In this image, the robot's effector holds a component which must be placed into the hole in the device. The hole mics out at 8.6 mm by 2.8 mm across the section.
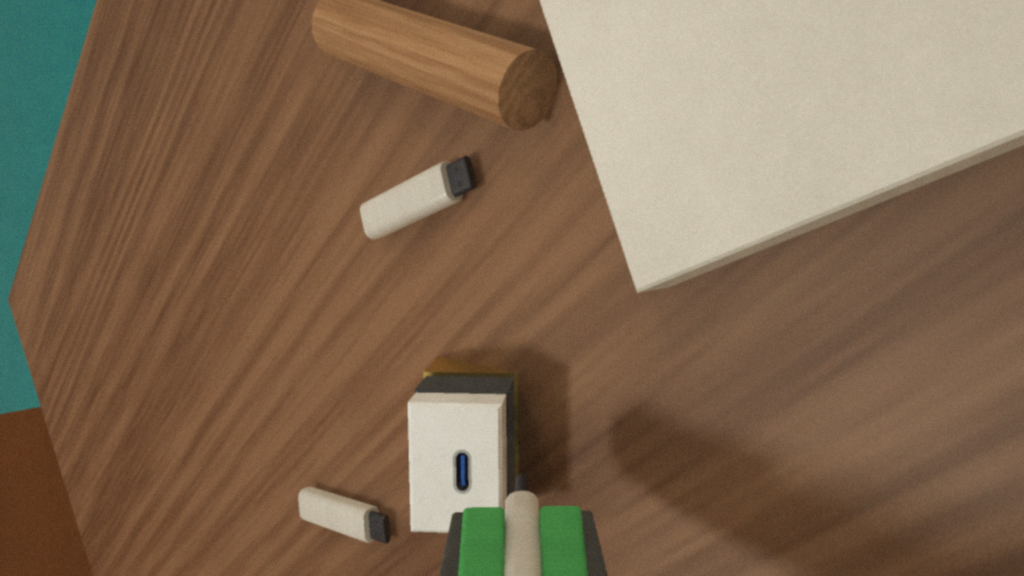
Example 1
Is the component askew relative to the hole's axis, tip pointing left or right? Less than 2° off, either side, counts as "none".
Left
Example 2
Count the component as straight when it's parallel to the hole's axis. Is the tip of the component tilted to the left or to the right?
The tip is tilted to the left.
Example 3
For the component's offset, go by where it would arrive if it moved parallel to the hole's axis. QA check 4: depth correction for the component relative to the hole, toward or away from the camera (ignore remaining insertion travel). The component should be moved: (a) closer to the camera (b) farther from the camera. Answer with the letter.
b
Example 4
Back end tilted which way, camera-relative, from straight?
Away from the camera.
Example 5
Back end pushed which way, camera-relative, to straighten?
Toward the camera.
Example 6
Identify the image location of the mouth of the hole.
(462, 471)
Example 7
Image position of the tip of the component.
(521, 491)
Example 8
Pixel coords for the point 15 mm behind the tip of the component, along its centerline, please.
(522, 539)
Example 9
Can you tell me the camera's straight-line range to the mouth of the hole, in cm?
17.6 cm
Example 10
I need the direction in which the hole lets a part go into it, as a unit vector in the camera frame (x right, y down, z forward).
[0.10, -0.13, 0.99]
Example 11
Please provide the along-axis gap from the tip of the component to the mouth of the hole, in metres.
0.0108
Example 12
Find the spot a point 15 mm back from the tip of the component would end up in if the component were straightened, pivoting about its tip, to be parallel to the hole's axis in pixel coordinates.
(514, 523)
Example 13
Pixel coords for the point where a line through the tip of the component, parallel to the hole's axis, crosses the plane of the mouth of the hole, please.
(526, 472)
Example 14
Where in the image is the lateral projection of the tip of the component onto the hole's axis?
(453, 490)
